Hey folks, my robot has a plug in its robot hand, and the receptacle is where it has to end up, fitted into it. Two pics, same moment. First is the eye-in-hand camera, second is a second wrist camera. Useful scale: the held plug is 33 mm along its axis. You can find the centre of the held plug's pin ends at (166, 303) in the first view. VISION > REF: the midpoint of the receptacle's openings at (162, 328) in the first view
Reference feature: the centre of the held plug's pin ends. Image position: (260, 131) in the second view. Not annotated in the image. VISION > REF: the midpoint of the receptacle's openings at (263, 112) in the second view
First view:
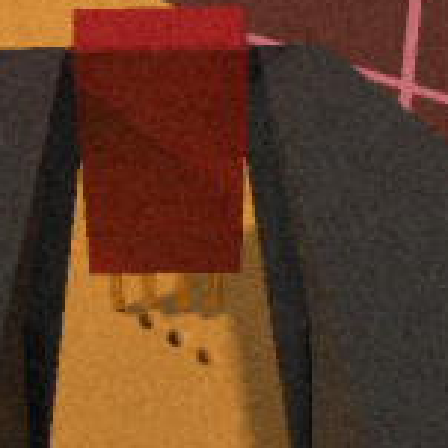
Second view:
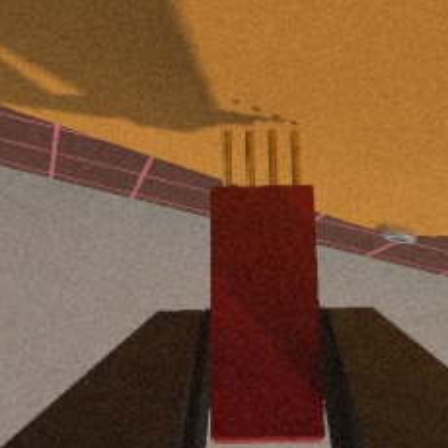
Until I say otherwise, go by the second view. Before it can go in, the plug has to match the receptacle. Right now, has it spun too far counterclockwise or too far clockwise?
counterclockwise
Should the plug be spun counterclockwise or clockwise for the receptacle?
Clockwise
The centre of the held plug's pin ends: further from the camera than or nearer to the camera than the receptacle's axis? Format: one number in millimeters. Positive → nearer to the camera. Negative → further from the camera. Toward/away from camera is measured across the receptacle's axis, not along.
-0.8
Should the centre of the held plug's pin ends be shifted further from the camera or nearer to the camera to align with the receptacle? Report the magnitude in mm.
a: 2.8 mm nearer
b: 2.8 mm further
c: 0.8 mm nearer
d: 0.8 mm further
c
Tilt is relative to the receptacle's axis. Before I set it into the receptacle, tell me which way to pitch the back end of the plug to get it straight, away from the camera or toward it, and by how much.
Away from the camera by 5°
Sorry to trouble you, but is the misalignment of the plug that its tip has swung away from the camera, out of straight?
Yes
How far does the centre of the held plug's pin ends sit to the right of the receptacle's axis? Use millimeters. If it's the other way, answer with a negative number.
0.2
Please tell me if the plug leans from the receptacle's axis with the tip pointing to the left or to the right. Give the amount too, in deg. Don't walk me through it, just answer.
Left, 12°
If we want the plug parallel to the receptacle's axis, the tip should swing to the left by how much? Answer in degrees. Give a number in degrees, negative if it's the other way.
-12
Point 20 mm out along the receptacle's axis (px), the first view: (219, 163)
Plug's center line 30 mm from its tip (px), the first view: (160, 57)
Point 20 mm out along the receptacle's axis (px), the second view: (227, 287)
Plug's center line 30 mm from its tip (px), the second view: (267, 408)
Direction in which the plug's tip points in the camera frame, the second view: [-0.01, -0.90, 0.43]
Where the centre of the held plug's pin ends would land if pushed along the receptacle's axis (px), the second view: (264, 115)
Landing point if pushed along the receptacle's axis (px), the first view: (161, 318)
